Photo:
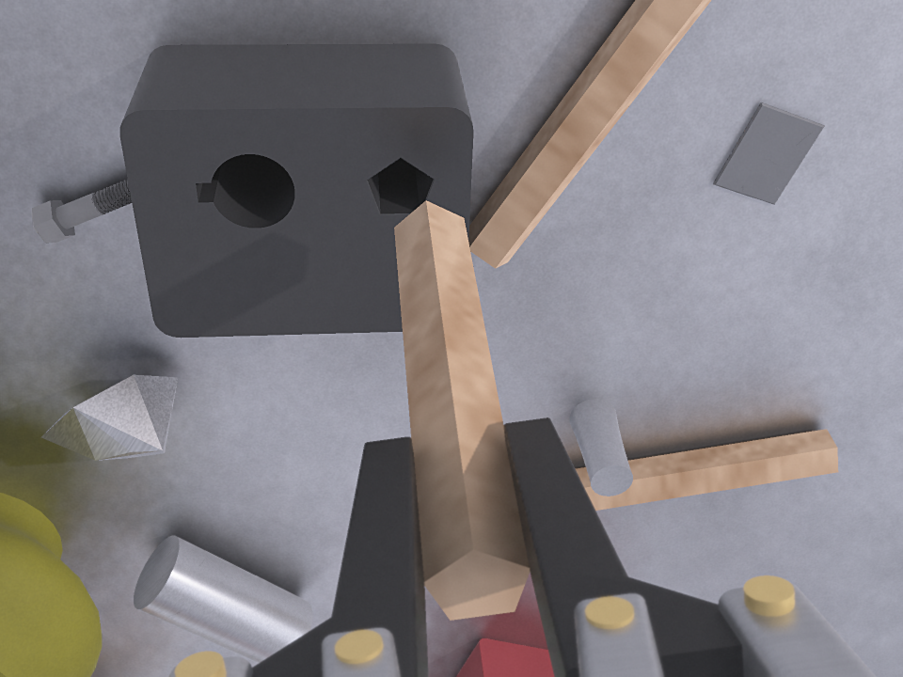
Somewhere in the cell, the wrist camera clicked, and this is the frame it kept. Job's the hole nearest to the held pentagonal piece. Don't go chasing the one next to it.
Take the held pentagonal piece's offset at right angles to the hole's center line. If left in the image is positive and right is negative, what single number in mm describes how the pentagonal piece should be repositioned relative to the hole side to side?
+5 mm

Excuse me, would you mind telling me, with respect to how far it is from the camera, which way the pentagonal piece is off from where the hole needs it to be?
Too near the camera

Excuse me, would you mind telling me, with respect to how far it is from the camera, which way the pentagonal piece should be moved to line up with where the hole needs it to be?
Farther from the camera

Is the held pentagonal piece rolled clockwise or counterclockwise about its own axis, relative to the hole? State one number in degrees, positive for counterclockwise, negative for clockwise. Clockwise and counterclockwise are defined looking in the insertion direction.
8

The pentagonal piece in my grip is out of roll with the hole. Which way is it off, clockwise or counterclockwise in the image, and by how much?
Counterclockwise, by 8°.

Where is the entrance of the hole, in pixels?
(400, 189)

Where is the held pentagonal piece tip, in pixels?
(430, 232)

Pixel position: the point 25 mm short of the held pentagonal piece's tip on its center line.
(440, 303)

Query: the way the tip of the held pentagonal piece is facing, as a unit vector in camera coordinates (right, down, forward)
[-0.08, -0.60, 0.80]

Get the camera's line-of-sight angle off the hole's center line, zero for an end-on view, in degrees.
28

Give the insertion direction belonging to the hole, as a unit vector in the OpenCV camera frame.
[-0.08, -0.60, 0.80]

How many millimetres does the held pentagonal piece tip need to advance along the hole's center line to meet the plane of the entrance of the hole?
21 mm

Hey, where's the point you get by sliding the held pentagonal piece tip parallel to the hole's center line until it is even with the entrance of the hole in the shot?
(423, 182)

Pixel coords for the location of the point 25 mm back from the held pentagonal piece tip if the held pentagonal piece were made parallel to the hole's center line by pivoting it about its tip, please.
(440, 303)
